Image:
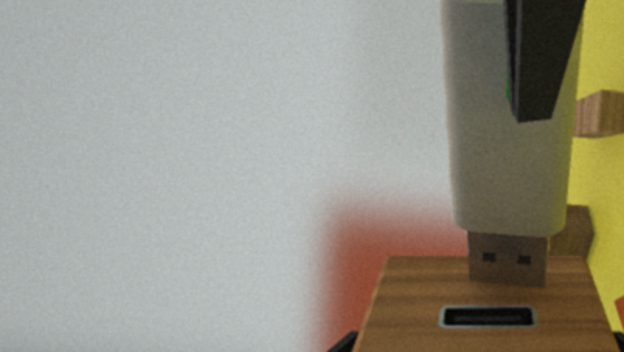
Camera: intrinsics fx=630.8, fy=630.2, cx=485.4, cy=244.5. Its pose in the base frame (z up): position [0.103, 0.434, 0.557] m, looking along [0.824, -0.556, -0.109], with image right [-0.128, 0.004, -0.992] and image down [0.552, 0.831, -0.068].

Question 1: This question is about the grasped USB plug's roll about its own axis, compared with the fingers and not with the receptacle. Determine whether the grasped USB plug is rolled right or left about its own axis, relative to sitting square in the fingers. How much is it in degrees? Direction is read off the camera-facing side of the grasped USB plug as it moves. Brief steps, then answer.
Across its tip, its midline runs from [470, 272] to [546, 278]
Square in the fingers, that would run from [470, 281] to [544, 269]
So it's rolled about 20° left
Answer: Left, 20 degrees
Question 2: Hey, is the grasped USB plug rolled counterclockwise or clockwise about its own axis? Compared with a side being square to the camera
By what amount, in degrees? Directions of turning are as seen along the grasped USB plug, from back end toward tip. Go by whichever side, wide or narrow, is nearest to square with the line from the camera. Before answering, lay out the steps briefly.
Across its tip, its midline runs from [470, 272] to [546, 278]
Square to the camera, that would run from [470, 274] to [546, 276]
So it's rolled about 6° clockwise
Answer: Clockwise, 6 degrees
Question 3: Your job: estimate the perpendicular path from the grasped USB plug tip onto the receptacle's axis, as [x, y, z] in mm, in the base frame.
[-5.5, 9.1, 3.9]
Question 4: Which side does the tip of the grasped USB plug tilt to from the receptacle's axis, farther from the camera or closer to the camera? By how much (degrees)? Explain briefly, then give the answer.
If it were straight, the grasped USB plug would be seen about 64° from end-on
It's seen about 46° from end-on
Its back end leans 64 - 46 = 18° closer to the camera, so its tip points farther from the camera
Answer: Farther, 18 degrees
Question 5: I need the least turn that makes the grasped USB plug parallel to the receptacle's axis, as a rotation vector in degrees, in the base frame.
[3, -1, 18]
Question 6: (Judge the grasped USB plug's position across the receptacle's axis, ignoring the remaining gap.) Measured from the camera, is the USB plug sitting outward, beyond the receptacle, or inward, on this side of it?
Outward
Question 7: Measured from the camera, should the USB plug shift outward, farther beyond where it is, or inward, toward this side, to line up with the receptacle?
Inward
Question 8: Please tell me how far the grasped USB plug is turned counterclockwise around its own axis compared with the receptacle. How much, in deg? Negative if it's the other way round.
-8
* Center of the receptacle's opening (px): [488, 316]
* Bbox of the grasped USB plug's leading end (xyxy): [468, 262, 547, 288]
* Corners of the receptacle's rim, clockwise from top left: [444, 307], [531, 307], [534, 325], [442, 325]
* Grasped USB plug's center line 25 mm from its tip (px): [510, 139]
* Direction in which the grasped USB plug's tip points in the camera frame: [0.01, 0.75, 0.66]
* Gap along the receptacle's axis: 1.2 mm
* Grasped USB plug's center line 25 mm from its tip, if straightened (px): [510, 117]
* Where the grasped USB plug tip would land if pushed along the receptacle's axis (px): [508, 282]
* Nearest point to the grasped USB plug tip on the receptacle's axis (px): [488, 308]
